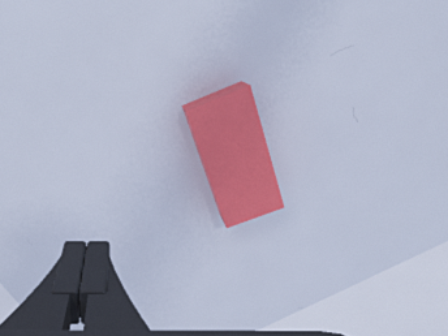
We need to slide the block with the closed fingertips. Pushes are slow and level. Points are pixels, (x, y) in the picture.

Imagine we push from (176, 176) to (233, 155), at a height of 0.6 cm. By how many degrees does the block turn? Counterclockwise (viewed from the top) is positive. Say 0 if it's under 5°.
0
